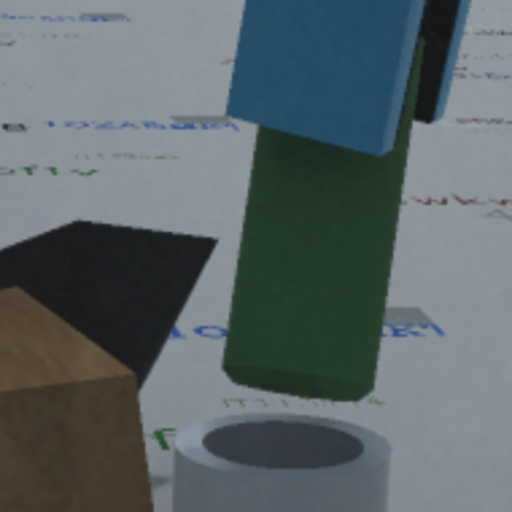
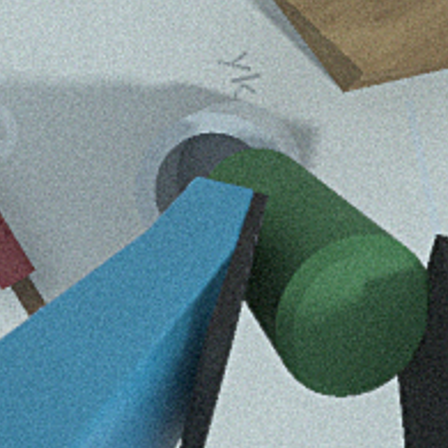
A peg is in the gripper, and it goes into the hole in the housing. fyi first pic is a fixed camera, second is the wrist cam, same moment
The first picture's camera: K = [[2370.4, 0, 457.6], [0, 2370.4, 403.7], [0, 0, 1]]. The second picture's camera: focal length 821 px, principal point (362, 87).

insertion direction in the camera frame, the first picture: [-0.06, 0.96, 0.28]
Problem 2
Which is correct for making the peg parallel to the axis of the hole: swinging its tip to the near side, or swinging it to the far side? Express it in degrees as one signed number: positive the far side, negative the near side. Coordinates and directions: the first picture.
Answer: +21
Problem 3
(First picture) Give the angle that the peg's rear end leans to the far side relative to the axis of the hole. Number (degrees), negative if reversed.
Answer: +21
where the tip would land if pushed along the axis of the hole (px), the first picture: (294, 427)
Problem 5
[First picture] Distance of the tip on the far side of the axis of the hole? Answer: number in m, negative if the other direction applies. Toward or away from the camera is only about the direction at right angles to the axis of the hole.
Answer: +0.0084
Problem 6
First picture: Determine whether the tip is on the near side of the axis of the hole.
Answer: no
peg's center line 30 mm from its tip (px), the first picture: (326, 185)
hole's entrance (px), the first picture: (283, 444)
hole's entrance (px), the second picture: (213, 190)
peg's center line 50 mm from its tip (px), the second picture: (349, 307)
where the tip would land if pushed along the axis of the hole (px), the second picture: (256, 197)
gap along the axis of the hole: 0.0054 m
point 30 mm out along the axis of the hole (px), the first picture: (292, 235)
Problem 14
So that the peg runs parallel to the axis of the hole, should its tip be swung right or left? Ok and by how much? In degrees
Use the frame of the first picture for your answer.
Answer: right, 6 degrees
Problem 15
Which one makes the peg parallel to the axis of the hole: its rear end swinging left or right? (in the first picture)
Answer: left
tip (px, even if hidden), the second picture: (253, 202)
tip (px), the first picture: (295, 391)
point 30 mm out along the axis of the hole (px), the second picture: (183, 224)
